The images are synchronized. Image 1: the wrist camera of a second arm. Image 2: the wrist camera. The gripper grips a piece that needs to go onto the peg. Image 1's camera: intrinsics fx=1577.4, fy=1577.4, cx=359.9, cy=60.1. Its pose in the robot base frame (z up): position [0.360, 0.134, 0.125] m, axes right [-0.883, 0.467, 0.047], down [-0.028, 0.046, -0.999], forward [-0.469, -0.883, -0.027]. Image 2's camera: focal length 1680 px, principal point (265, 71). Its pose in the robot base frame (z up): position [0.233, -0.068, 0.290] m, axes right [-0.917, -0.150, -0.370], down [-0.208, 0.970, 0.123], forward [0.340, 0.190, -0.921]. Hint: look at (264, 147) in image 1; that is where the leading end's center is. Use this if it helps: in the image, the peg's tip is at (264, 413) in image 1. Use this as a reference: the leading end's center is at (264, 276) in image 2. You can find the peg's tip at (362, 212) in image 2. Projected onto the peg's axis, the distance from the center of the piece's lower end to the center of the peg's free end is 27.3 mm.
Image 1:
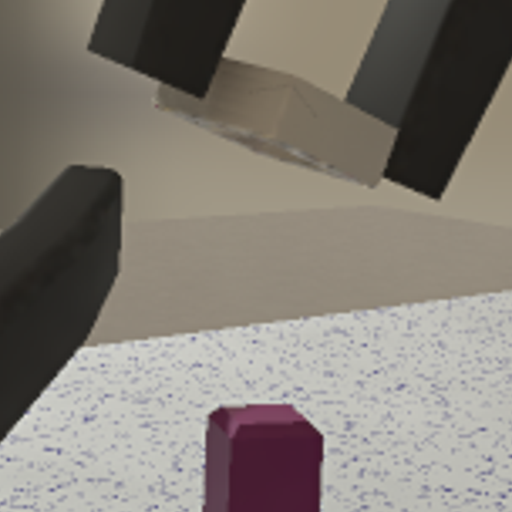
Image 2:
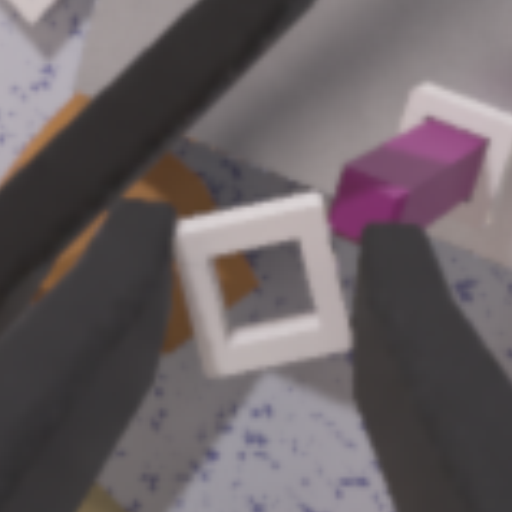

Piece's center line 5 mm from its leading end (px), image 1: (282, 100)
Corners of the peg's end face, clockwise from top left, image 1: (221, 406), (288, 403), (309, 421), (239, 424)
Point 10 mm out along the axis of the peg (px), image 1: (269, 315)
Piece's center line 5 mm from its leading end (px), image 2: (263, 289)
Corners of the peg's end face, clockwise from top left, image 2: (346, 177), (396, 197), (379, 248), (330, 227)
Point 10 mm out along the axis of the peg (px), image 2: (337, 228)
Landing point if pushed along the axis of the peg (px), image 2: (341, 227)
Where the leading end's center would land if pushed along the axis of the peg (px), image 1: (252, 422)

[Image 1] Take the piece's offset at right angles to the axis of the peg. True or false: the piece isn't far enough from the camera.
True

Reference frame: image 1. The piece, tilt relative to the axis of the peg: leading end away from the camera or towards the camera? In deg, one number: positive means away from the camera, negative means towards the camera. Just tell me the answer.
-9

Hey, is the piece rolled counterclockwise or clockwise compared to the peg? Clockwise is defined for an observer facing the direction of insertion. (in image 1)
Counterclockwise

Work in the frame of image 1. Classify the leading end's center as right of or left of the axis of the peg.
Left

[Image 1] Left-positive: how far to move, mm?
-1.2 mm

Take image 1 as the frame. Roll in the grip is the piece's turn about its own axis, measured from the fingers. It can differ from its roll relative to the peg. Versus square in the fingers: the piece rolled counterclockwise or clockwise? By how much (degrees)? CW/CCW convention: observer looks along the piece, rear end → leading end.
Counterclockwise, 18°

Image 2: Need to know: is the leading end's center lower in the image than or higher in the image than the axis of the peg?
Lower

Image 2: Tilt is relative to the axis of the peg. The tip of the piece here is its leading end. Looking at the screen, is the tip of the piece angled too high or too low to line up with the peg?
Too high

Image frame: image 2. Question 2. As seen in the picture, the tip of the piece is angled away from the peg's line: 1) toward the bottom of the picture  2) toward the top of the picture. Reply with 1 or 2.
2

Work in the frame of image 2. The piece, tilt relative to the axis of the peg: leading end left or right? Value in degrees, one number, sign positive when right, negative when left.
-20

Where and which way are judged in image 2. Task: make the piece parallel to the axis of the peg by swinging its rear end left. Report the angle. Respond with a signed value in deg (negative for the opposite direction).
20
